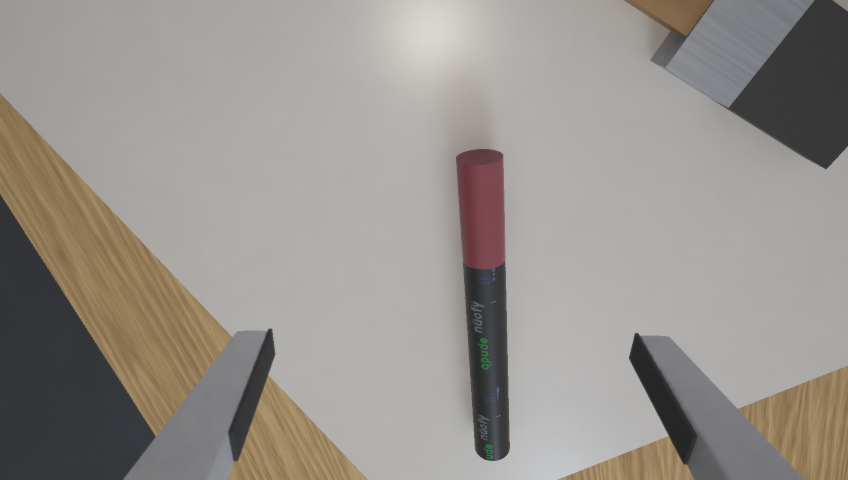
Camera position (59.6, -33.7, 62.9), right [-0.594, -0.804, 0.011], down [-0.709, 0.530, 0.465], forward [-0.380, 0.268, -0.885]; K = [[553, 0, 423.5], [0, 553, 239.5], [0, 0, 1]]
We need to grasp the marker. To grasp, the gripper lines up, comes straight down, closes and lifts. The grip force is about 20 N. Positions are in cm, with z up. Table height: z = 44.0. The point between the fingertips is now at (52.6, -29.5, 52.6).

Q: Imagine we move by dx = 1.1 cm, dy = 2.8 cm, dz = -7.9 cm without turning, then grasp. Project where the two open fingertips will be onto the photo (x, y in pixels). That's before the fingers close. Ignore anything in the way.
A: (245, 221) and (474, 225)

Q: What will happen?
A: A finger hits the marker on the way in.

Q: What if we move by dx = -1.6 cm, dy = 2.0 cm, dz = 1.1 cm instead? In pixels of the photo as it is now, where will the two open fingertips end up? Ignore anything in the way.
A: (249, 454) and (601, 457)

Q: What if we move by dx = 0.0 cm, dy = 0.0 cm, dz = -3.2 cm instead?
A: (299, 268) and (591, 272)
